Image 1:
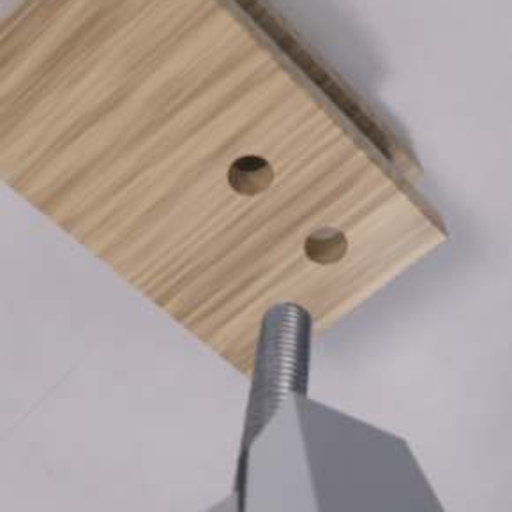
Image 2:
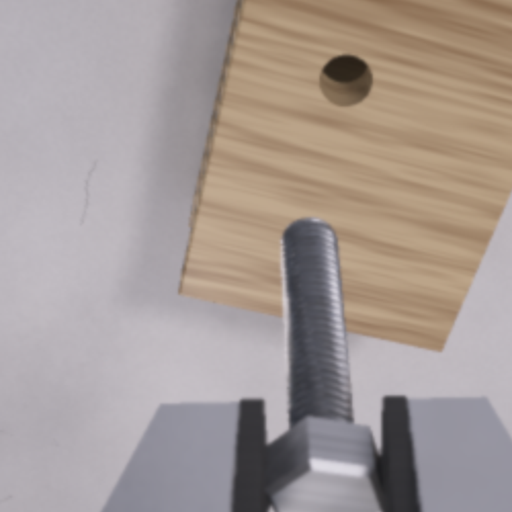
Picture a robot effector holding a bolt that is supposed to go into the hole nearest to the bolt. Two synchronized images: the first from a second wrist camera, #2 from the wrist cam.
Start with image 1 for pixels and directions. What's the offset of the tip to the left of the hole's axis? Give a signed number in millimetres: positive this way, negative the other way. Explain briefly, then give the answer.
Tip at (287, 322), hole at (250, 175)
Gap along the axis ≈ 42.1 mm
Pushed straight in, it lands at (272, 153)
Its miss has a component of 23.6 px to the right
Scale that way ≈ 6.52 px/mm
Offset = 23.6 / 6.52 = 3.6 mm
Answer: -3.6

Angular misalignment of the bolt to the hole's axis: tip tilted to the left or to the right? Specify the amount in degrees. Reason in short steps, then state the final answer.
Tip at (287, 322)
10 mm back along its center line: (280, 379)
If it were straight, that would be at (292, 382)
The difference has a component of 12.3 px to the left
At about 9.75 px/mm, that's 12.3 / 9.75 = 1.3 mm
Its rear end leans asin(1.3 / 10) = 7° that way, so its tip points to the right
Answer: 7° right

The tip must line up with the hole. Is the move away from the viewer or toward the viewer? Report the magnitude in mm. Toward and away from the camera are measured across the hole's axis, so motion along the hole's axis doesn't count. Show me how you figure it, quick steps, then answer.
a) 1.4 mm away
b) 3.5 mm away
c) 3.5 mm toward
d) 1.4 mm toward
Image 1: tip at (287, 322), hole at (250, 175)
Image 2: tip at (309, 238), hole at (345, 80)
Let g be the gap along the axis, d the offset away from image 1's camera, and s the offset to the right in image 1
s ≈ 3.6 mm
In image 1 it looks 16.7 mm out along the axis: 0.47 g + 0.88 d - 0.02 s = 16.7
In image 2 it looks 15.2 mm out along the axis: 0.39 g - 0.46 d - 0.8 s = 15.2
Solving: g = 42.2 mm, d = -3.5 mm
Answer: b
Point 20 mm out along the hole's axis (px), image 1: (253, 245)
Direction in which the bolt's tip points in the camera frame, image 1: [0.04, -0.42, 0.91]
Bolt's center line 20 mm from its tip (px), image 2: (318, 375)
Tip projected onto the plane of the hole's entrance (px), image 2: (308, 74)
